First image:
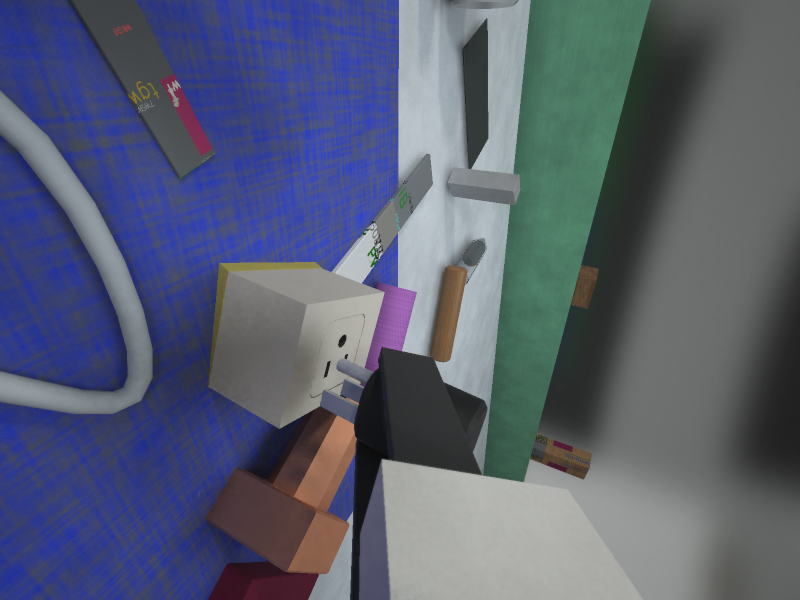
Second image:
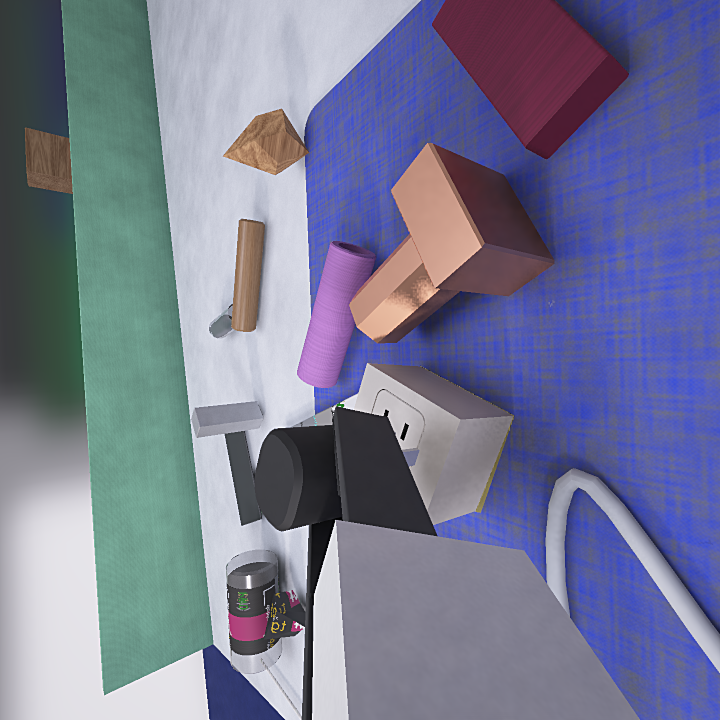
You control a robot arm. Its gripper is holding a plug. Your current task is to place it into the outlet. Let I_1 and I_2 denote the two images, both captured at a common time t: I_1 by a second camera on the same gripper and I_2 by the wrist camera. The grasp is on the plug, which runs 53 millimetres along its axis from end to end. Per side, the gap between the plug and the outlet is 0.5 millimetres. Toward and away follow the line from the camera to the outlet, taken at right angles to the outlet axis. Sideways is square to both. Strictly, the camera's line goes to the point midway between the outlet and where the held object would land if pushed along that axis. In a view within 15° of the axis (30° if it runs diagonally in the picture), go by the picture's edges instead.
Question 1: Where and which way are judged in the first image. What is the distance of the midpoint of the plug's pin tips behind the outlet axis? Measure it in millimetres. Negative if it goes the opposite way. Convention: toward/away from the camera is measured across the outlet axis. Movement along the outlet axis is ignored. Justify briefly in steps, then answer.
The first image: tip at (335, 378), outlet at (339, 354)
The second image: tip at (400, 459), outlet at (391, 435)
Let g be the gap along the axis, d the offset away from the first image's camera, and s the offset downward in the first image
s ≈ 8.7 mm
In the first image it looks 2.8 mm out along the axis: 0.89 g + 0.45 d - 0.01 s = 2.8
In the second image it looks 9.2 mm across the axis (down is positive): -0.87 d - 0.5 s = 9.2
Solving: g = 11.1 mm, d = -15.6 mm
Final answer: -15.6
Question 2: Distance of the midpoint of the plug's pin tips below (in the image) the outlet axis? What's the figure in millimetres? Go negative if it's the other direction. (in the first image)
8.7
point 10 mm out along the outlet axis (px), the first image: (359, 363)
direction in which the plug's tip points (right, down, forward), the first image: [-0.87, -0.33, 0.36]
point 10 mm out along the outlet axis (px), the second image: (373, 437)
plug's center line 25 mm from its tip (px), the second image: (347, 467)
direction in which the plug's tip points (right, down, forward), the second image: [0.77, 0.05, 0.64]
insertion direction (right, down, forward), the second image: [0.77, 0.05, 0.64]
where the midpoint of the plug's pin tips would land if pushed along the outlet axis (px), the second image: (420, 456)
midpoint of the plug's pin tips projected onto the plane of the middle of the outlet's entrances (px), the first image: (311, 366)
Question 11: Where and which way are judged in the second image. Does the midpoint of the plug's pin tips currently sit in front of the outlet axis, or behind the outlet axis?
in front
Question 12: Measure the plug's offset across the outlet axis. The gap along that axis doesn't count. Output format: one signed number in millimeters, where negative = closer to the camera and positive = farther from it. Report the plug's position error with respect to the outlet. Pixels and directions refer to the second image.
-15.0
